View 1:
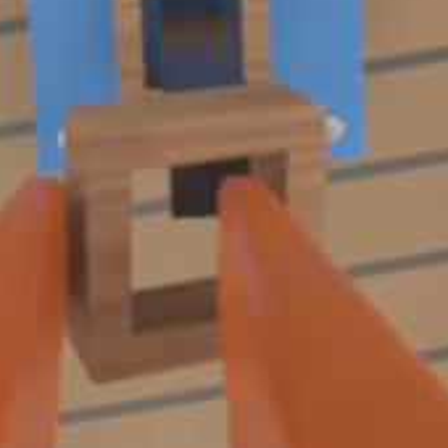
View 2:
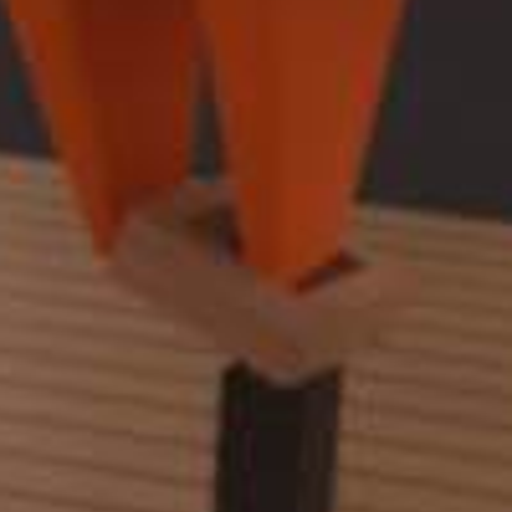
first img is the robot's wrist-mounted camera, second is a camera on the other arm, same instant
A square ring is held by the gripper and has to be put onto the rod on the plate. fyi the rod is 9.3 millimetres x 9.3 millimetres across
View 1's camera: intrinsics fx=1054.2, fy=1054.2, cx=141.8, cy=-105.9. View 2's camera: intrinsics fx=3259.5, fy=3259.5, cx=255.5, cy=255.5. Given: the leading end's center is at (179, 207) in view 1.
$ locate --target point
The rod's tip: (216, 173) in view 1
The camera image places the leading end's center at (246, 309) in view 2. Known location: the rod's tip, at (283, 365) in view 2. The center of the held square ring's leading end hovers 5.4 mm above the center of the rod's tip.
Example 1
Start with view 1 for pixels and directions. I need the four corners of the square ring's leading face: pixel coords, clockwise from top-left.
(62, 104), (288, 79), (284, 300), (65, 342)
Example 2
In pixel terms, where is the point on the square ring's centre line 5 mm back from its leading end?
(199, 229)
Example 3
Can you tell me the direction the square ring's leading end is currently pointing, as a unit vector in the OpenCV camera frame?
[-0.34, -0.11, 0.94]
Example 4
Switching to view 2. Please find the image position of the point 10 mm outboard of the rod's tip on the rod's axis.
(289, 268)
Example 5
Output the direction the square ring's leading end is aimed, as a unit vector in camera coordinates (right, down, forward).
[-0.36, 0.85, 0.38]
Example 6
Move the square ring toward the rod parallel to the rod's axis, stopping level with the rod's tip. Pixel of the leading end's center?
(243, 361)
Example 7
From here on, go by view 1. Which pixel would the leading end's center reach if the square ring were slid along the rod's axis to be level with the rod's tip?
(177, 184)
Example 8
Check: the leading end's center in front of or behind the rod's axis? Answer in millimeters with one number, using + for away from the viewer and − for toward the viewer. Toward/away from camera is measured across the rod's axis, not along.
0.7
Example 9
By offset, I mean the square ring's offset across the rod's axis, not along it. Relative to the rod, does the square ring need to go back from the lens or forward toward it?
Forward toward the lens, 0.7 mm.
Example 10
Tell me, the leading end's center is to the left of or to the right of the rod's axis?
left
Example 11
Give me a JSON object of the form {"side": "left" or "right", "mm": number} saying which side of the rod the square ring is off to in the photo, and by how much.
{"side": "left", "mm": 4.0}
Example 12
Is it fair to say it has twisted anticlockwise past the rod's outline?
No
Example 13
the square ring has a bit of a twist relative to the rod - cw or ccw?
cw
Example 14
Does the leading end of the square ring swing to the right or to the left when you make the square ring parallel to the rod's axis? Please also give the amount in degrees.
right, 20°
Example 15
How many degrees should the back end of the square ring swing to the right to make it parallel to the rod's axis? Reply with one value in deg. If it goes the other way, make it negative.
-20
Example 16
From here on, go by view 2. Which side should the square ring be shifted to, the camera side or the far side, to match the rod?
The camera side, 0.7 mm.
